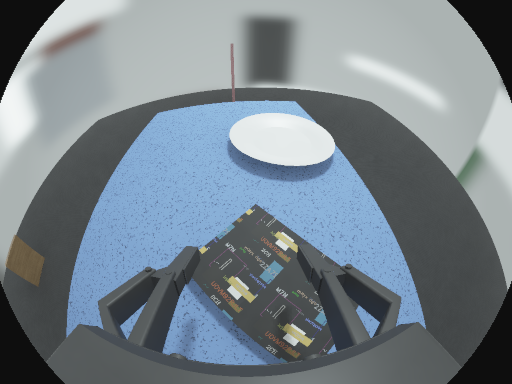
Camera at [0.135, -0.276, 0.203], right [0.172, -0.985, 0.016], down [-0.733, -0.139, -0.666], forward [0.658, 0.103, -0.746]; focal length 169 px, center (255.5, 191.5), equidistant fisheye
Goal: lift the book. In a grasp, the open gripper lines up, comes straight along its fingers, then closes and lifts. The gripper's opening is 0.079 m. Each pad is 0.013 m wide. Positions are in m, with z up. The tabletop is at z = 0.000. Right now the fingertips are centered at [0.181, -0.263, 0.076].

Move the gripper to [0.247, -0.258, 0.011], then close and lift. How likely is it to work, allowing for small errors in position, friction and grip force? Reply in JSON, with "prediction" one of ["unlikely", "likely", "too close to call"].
{"prediction": "unlikely"}

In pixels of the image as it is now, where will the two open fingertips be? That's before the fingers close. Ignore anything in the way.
[225, 224] and [284, 223]
